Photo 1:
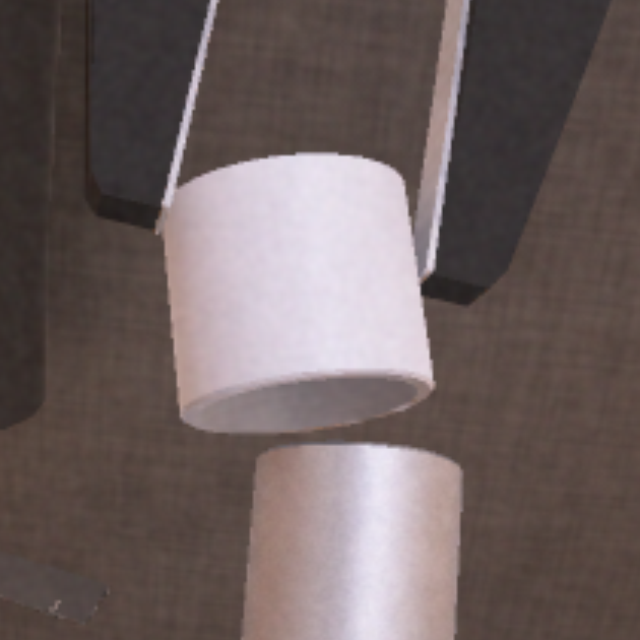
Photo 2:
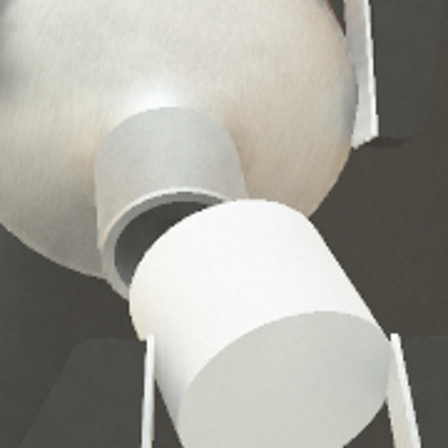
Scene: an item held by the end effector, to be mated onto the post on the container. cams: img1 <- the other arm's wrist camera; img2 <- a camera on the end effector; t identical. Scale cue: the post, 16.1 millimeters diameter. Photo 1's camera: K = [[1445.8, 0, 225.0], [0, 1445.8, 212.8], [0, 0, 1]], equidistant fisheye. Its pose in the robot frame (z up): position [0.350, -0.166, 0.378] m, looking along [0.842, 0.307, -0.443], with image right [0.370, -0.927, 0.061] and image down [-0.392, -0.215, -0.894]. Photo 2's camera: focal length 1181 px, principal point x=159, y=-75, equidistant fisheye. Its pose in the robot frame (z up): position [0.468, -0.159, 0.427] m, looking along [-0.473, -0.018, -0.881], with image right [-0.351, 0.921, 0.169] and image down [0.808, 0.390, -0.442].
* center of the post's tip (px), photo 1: x=359, y=464
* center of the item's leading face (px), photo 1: x=307, y=406
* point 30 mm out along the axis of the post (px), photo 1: x=378, y=117
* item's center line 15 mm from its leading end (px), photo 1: x=286, y=226
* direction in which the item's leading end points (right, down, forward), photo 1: [0.10, 0.93, -0.35]
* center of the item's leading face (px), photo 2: x=227, y=282
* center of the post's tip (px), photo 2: x=179, y=254
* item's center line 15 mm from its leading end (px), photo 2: x=280, y=383
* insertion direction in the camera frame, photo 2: [-0.08, -0.37, 0.92]
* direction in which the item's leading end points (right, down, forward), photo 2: [-0.26, -0.36, 0.89]
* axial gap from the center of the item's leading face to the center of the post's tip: 4.3 mm
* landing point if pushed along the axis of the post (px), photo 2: x=222, y=255
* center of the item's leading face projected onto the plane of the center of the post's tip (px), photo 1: x=303, y=460
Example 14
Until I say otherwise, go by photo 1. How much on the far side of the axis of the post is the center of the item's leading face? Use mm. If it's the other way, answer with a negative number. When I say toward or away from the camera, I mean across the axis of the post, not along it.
-0.5
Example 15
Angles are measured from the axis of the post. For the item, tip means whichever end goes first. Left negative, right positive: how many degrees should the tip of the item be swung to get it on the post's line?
-10.5°
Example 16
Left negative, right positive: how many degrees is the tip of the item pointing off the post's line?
10.5°
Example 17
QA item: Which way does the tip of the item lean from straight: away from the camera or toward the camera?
The tip leans 2.5° away from the camera.
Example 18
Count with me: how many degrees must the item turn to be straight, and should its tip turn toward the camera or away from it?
2.5 degrees, toward the camera.
